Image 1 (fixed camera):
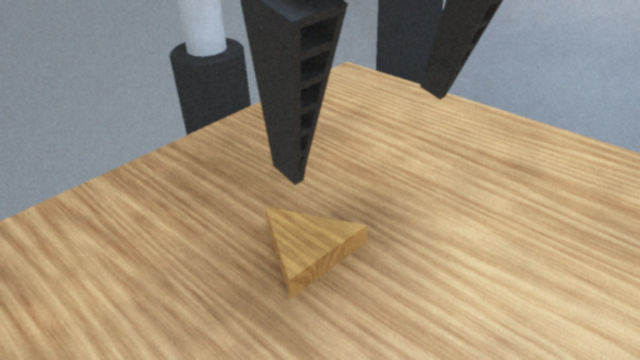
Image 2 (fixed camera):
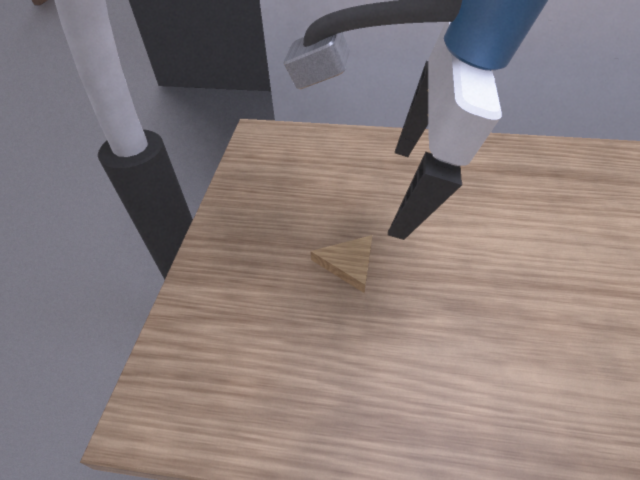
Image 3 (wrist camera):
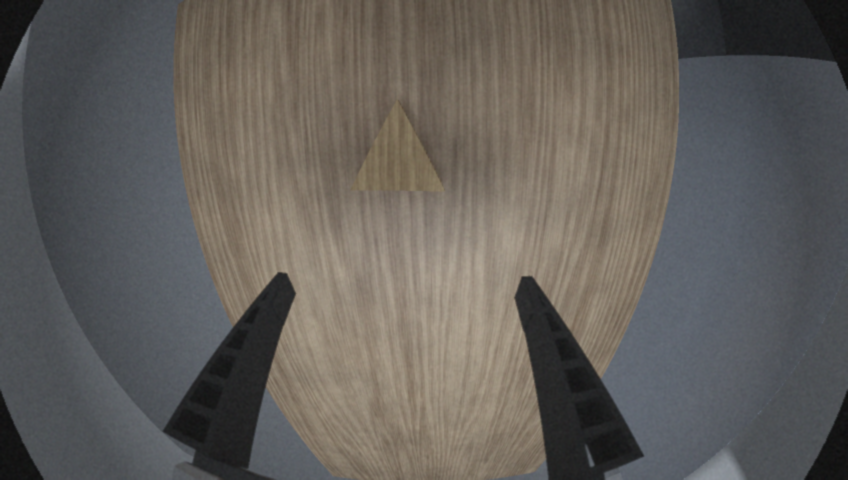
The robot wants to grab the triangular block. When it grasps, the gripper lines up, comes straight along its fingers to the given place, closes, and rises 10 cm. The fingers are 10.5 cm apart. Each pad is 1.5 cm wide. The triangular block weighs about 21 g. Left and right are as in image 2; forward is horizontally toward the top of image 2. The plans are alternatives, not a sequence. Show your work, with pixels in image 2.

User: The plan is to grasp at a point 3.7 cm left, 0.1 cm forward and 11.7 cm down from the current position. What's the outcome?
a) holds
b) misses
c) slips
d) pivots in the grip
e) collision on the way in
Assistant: Open fingertips: [348, 306] and [359, 233]
Their height above the table: -0.9 cm
Way in: a finger hits the table at [367, 229].
Answer: e

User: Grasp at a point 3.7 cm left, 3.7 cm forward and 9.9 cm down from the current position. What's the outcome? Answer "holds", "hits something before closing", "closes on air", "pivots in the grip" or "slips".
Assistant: Open fingertips: [347, 269] and [357, 202]
Their height above the table: 0.9 cm
Way in: a finger hits the triangular block at [355, 267].
Answer: hits something before closing
